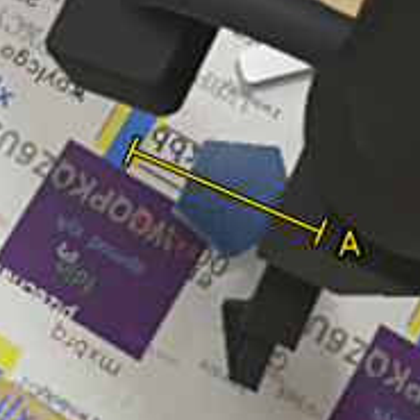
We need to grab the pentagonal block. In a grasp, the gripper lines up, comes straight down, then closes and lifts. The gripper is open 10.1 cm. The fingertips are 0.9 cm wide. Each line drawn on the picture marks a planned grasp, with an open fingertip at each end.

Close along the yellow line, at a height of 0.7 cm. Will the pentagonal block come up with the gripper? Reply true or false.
true
